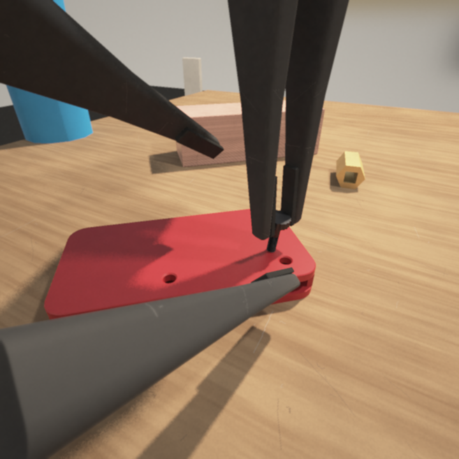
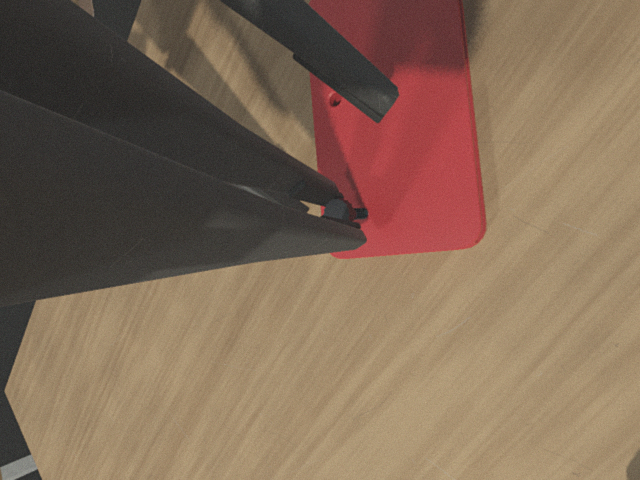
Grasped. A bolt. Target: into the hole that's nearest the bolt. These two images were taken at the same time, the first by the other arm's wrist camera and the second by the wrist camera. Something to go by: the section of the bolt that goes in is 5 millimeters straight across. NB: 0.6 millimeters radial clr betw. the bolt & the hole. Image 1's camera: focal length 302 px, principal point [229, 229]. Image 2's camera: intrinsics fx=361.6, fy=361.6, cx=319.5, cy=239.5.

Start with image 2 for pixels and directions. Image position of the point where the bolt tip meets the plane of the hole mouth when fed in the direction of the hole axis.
[364, 213]
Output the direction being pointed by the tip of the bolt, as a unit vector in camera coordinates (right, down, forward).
[0.59, -0.08, 0.80]
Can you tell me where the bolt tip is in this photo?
[363, 213]
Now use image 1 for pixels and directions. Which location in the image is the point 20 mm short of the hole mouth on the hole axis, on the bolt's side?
[289, 226]
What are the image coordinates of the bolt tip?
[270, 249]
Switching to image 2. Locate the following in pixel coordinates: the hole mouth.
[345, 226]
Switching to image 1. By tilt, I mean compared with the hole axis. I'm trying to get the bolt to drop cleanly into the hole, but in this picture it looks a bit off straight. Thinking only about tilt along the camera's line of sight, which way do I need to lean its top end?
Away from the camera
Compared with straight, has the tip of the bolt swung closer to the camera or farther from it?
farther
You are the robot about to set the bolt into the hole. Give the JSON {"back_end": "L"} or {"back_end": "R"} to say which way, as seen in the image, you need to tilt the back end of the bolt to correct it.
{"back_end": "L"}
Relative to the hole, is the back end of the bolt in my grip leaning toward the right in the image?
Yes
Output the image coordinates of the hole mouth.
[285, 260]
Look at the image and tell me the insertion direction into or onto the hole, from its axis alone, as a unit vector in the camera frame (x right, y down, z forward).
[0.00, 0.84, 0.55]
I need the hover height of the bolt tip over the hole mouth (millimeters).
0.4
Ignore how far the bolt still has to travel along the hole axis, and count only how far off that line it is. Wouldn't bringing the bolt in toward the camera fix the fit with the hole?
Yes
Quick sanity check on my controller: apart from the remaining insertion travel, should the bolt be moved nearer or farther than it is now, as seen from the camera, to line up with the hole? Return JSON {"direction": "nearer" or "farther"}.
{"direction": "nearer"}
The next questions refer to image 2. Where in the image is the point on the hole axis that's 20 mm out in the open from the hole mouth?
[322, 224]
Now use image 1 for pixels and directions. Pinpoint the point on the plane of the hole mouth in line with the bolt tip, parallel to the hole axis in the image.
[270, 250]
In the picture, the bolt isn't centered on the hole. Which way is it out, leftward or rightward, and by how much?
Leftward, 7.8 mm
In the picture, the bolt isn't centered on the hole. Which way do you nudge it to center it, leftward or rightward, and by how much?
Rightward, 7.8 mm
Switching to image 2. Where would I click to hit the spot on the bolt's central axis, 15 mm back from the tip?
[344, 214]
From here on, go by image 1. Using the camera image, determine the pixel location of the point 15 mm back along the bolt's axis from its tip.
[276, 226]
